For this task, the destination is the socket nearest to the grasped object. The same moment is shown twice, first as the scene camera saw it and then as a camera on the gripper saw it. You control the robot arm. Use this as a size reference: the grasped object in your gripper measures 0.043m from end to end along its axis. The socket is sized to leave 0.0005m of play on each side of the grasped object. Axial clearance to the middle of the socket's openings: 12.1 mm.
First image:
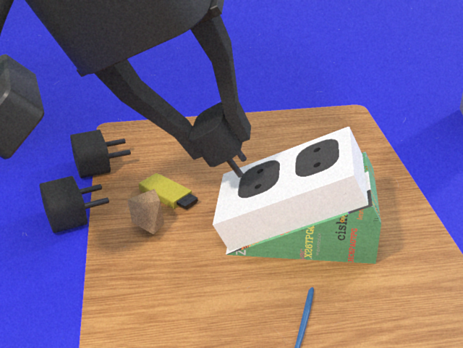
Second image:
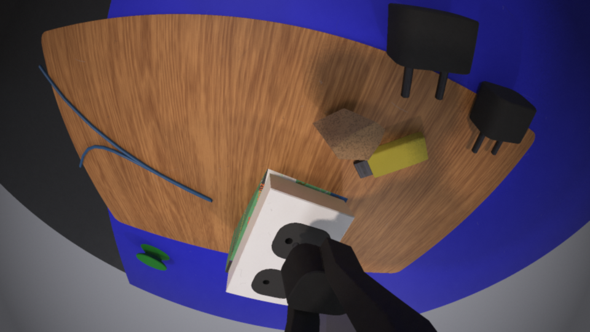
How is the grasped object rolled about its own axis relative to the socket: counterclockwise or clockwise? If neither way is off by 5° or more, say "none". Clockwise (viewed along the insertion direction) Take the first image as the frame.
none
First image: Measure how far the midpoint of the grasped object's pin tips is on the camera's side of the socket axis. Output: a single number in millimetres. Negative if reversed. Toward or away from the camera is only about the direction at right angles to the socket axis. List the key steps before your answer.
The first image: tip at (242, 167), socket at (258, 178)
The second image: tip at (309, 249), socket at (301, 244)
Let g be the gap along the axis, d the offset away from the first image's camera, and s the offset to the right in the first image
s ≈ -5.8 mm
In the first image it looks 11.8 mm out along the axis: 0.88 g + 0.47 d = 11.8
In the second image it looks 3.9 mm across the axis (right is positive): 0.96 d - 0.28 s = 3.9
Solving: g = 12.1 mm, d = 2.4 mm
So: -2.4
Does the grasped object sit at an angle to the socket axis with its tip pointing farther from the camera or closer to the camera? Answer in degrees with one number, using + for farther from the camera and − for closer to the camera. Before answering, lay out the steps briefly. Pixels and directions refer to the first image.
If it were straight, the grasped object would be seen about 63° from end-on
It's seen about 65° from end-on
Its rear end leans 65 - 63 = 2° farther from the camera, so its tip points closer to the camera
So: -2
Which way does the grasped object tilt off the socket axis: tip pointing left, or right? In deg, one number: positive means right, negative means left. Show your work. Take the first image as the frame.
Tip at (242, 167)
30 mm back along its center line: (218, 134)
If it were straight, that would be at (222, 132)
The difference has a component of 4.6 px left
At about 1.51 px/mm, that's 4.6 / 1.51 = 3.0 mm
Its rear end leans asin(3.0 / 30) = 6° that way, so its tip points right
So: +6
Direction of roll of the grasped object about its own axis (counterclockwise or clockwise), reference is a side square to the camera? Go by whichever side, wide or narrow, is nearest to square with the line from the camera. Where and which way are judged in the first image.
Clockwise
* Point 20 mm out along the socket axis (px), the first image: (245, 155)
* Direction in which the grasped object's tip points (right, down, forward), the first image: [0.55, 0.73, 0.41]
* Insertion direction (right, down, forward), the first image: [0.46, 0.77, 0.45]
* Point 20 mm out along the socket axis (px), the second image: (306, 264)
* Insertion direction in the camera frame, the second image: [-0.12, -0.34, 0.93]
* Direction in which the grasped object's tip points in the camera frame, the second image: [-0.16, -0.24, 0.96]
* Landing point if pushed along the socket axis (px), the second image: (306, 237)
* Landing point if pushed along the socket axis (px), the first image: (250, 181)
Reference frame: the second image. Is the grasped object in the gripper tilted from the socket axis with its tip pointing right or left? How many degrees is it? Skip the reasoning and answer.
Left, 4°
